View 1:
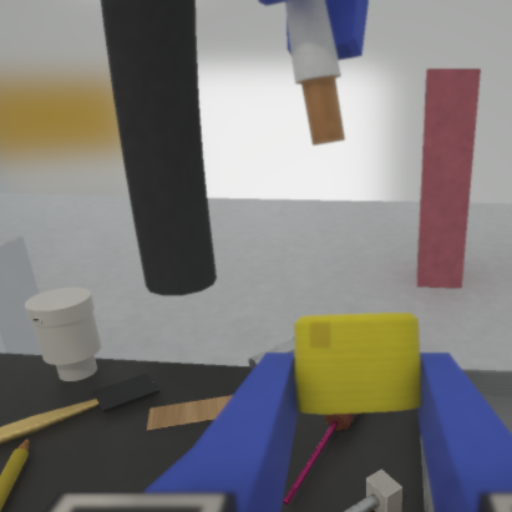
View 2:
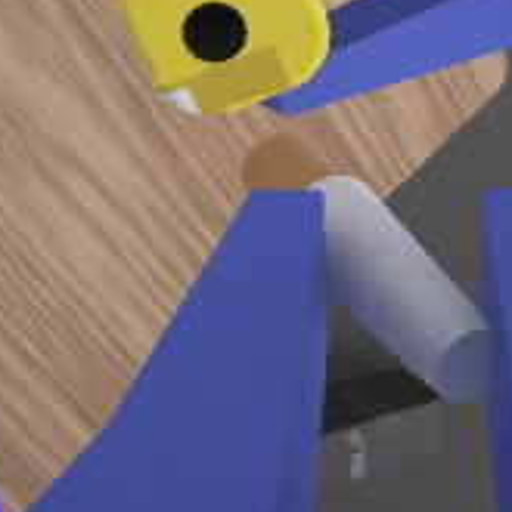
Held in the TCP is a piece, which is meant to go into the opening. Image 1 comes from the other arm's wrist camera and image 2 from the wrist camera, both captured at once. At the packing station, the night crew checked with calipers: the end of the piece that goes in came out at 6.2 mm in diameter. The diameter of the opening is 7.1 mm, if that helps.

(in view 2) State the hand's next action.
Swing the piece's rear end 22.0° to the left, pivoting on its leading end. Move the piece 5 mm to the left and 1 mm toward the viewer. Then guide it straight in.
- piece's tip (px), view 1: [329, 143]
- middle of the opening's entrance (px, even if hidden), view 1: [348, 315]
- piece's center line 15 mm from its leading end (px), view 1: [313, 53]
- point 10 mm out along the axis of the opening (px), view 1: [346, 262]
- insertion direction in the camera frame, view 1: [0.03, 1.00, -0.06]
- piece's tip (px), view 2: [273, 166]
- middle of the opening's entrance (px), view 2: [214, 32]
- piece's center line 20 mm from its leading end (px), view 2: [386, 280]
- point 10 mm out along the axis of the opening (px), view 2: [213, 66]
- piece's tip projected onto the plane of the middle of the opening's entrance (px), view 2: [263, 39]
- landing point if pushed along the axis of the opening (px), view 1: [334, 315]
